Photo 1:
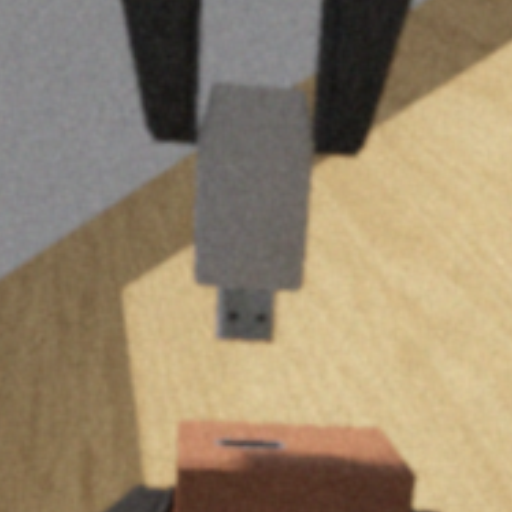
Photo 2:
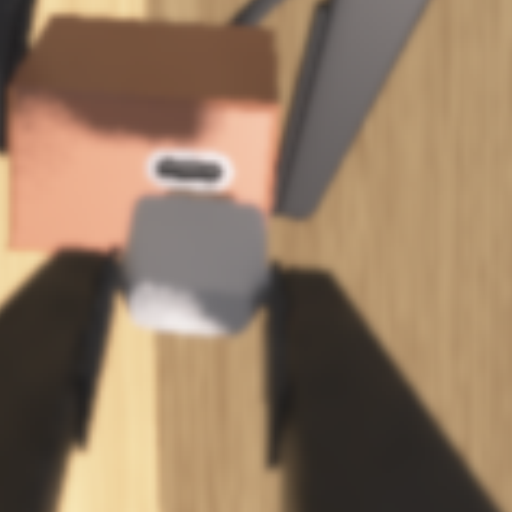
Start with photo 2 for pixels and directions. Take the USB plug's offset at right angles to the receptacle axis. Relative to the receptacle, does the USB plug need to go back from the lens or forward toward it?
Back from the lens, 2.0 mm.
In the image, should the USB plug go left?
Yes
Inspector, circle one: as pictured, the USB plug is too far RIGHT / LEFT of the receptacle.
Right
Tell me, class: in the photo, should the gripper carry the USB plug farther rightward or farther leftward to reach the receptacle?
It should carry it farther leftward.
